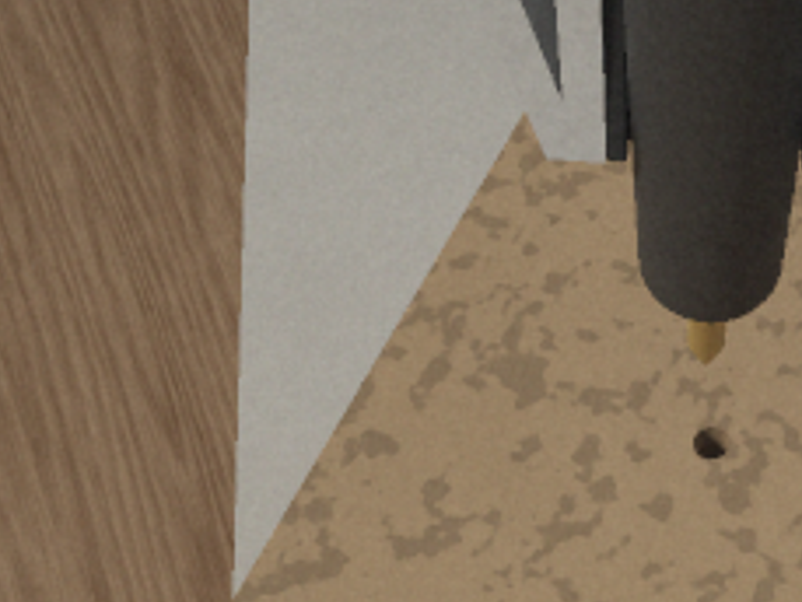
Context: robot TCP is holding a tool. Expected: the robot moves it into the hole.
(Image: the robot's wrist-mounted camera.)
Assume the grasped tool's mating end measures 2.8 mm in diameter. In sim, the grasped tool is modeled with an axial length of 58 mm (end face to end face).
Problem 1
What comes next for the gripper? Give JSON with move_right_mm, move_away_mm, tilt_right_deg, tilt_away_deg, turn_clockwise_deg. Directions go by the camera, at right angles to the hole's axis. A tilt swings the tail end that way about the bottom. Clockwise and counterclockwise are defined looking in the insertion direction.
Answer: {"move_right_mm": -0.4, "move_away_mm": 0.5, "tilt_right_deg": -4, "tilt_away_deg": 12, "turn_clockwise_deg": 0}
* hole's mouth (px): (711, 443)
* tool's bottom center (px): (705, 362)
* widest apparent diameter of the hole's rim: 37 px
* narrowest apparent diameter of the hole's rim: 32 px
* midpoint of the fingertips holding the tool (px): (716, 135)
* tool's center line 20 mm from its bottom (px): (711, 244)
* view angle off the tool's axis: 23 degrees
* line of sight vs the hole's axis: 31 degrees
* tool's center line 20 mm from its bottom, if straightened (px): (683, 192)
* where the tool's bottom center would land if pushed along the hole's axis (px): (716, 447)
